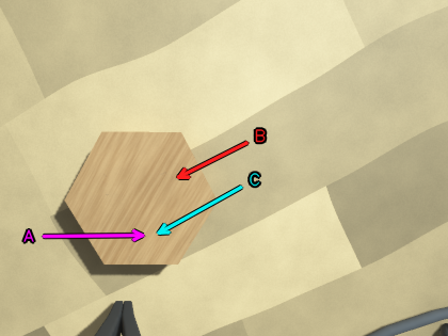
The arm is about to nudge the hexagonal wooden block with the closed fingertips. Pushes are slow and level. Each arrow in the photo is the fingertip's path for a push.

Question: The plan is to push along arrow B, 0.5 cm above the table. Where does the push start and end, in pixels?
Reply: From [246, 142] to [178, 177]

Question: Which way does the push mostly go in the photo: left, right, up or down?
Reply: left

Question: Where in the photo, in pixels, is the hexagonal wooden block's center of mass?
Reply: [141, 199]

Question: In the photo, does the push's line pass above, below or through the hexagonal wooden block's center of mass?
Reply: Through it

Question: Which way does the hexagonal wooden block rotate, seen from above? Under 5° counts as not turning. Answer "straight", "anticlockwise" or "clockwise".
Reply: straight
